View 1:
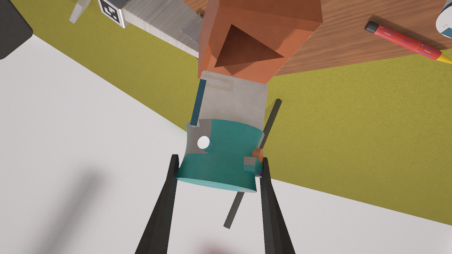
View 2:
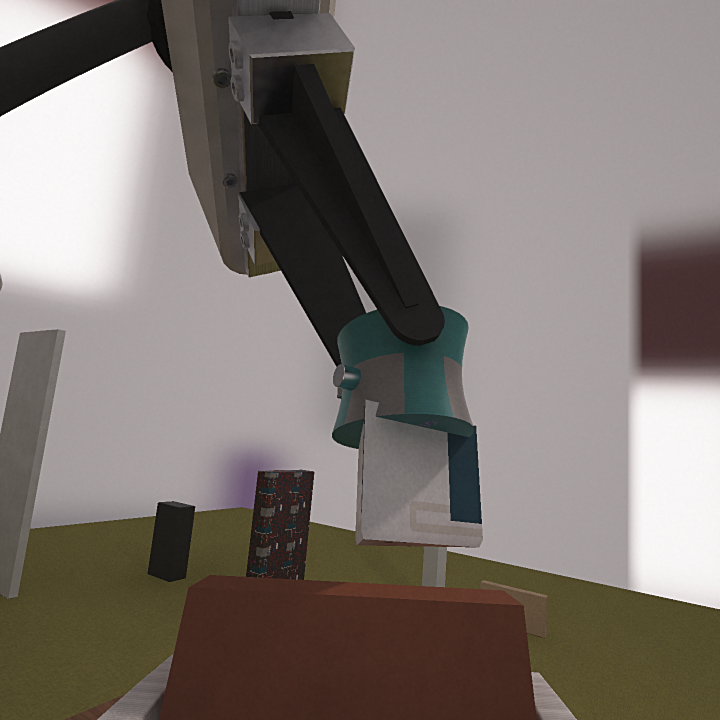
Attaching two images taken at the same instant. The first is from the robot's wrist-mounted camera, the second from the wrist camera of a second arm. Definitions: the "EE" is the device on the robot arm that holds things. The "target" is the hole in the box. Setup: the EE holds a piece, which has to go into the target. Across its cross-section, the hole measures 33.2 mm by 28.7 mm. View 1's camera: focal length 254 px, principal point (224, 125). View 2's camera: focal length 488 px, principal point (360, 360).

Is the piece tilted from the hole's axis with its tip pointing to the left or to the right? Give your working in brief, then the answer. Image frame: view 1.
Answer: Tip at (232, 85)
30 mm back along its center line: (221, 147)
If it were straight, that would be at (232, 148)
The difference has a component of 11.2 px to the left
At about 2.3 px/mm, that's 11.2 / 2.3 = 4.9 mm
Its rear end leans asin(4.9 / 30) = 9° that way, so its tip points to the right
Answer: right
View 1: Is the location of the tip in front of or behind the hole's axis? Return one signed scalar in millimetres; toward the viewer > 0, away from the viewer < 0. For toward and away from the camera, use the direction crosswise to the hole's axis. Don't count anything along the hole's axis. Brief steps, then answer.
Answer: View 1: tip at (232, 85), hole at (243, 51)
View 2: tip at (399, 544), hole at (325, 591)
Let g be the gap along the axis, d the offset away from view 1's camera, and s the offset to the right in view 1
s ≈ -5.1 mm
In view 1 it looks 15.0 mm out along the axis: 0.85 g + 0.52 d + 0.01 s = 15.0
In view 2 it looks 14.3 mm across the axis (right is positive): 0.98 d - 0.17 s = 14.3
Solving: g = 9.3 mm, d = 13.7 mm
Answer: -13.7
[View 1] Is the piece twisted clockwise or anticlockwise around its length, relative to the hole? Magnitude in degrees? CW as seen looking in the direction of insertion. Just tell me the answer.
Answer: 35° anticlockwise
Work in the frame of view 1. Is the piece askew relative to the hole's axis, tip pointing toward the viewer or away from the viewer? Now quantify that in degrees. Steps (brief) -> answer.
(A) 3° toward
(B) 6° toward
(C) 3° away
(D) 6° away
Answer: If it were straight, the piece would be seen about 66° from end-on
It's seen about 63° from end-on
Its rear end leans 66 - 63 = 3° toward the viewer, so its tip points away from the viewer
Answer: C
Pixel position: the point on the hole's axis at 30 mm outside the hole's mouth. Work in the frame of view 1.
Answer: (244, 119)
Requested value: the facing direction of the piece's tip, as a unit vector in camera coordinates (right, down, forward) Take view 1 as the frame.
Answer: [0.17, -0.94, 0.31]
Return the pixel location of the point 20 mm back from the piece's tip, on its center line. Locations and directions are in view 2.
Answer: (400, 446)
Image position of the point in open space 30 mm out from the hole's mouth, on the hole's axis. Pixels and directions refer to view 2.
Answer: (337, 448)
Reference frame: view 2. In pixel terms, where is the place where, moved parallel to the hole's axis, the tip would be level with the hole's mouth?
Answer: (399, 594)
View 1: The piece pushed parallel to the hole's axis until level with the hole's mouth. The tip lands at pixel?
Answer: (232, 67)
